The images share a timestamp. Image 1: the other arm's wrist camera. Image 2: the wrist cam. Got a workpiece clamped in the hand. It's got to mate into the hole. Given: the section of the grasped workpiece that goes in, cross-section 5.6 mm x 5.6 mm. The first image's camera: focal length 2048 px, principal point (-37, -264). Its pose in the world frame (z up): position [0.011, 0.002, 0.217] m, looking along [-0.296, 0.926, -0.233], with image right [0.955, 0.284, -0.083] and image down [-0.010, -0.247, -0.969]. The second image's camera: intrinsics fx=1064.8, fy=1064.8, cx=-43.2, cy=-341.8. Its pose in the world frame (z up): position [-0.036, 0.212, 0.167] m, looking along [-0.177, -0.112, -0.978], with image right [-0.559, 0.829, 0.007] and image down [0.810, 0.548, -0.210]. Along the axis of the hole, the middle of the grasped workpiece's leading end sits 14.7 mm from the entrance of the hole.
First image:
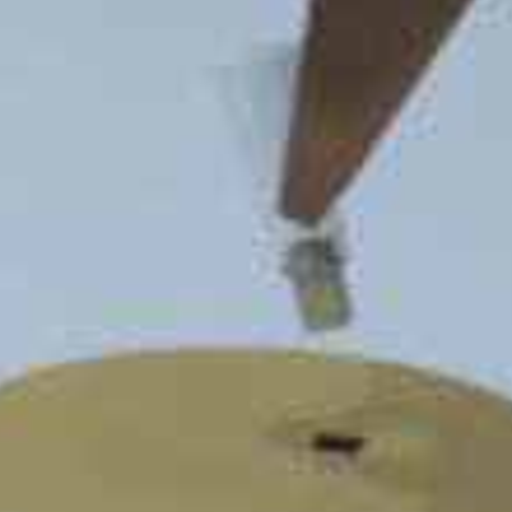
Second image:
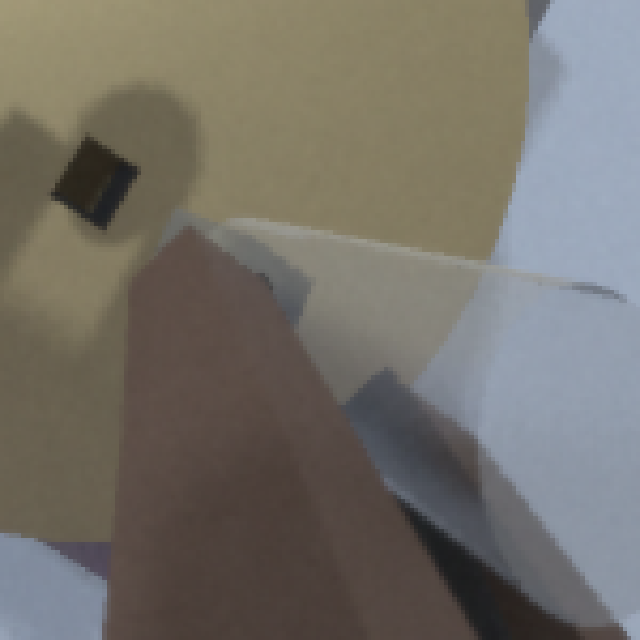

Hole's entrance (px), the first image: (337, 443)
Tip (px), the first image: (329, 325)
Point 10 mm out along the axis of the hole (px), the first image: (336, 366)
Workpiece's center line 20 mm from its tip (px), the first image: (290, 174)
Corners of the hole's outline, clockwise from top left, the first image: (316, 433), (364, 438), (359, 454), (309, 449)
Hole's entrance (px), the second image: (95, 182)
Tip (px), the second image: (185, 261)
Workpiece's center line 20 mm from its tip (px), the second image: (357, 340)
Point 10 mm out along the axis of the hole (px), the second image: (136, 233)
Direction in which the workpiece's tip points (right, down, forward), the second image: [-0.32, 0.28, 0.91]
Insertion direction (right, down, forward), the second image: [-0.21, 0.07, 0.98]
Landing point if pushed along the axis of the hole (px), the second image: (117, 182)
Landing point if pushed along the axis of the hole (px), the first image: (330, 438)

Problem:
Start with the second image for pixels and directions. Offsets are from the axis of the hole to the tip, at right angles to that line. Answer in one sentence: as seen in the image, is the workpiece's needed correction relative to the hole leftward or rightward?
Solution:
Its needed correction is leftward.

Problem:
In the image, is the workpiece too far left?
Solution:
No

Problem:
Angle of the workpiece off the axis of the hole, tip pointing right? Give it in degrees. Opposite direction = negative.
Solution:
-7

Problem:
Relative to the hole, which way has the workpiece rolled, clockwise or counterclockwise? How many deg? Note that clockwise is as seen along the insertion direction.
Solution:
3° clockwise

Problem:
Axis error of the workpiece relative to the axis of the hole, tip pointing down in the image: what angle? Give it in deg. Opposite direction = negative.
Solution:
12

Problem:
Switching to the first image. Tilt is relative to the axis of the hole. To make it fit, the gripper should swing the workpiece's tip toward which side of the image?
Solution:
Left
